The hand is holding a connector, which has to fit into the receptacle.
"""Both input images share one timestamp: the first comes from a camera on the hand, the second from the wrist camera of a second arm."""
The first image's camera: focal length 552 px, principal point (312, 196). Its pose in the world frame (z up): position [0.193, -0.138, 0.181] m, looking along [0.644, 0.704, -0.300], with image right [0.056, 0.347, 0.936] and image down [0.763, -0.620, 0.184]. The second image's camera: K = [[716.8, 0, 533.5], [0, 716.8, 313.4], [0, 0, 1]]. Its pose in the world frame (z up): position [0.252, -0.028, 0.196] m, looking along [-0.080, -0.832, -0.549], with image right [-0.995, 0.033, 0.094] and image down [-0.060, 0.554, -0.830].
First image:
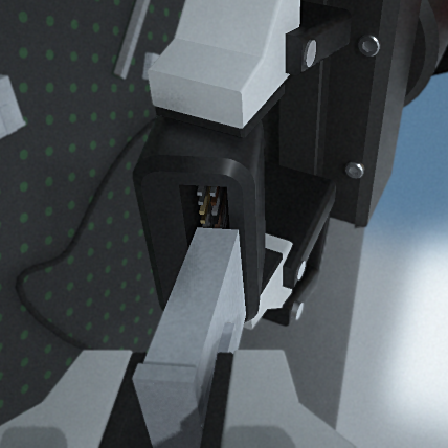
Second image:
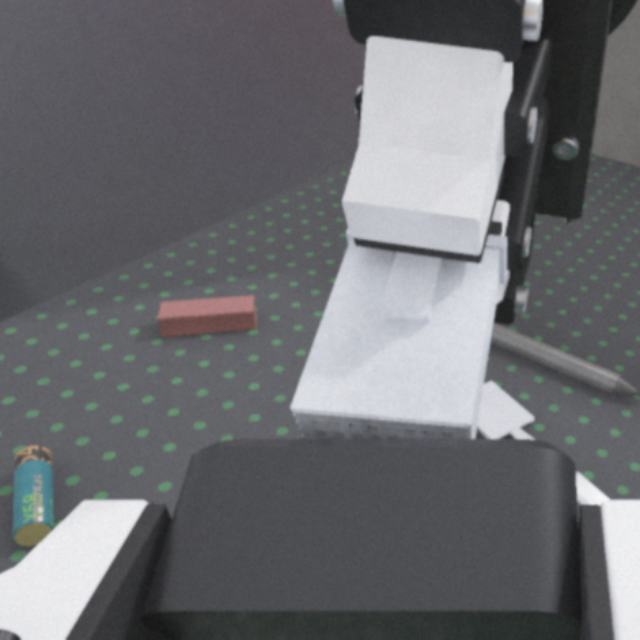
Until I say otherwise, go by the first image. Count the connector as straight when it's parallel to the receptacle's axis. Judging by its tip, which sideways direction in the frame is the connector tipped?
Right
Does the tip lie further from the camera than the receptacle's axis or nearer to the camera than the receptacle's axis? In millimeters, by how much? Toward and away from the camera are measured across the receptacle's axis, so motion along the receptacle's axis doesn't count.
6 mm further
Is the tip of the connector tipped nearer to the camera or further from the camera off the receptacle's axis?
further
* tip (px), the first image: (223, 272)
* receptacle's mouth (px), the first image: (208, 233)
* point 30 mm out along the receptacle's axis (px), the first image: (167, 407)
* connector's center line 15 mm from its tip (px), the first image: (201, 344)
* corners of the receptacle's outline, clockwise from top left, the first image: (178, 184), (226, 186), (233, 275), (191, 273)
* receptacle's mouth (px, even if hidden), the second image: (445, 464)
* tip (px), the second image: (383, 434)
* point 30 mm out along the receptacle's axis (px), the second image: (462, 256)
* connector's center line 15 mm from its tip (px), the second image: (410, 327)
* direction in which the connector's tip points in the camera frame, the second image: [-0.08, 0.76, -0.65]
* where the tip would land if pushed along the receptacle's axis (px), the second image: (380, 454)
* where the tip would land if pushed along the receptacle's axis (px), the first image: (225, 261)
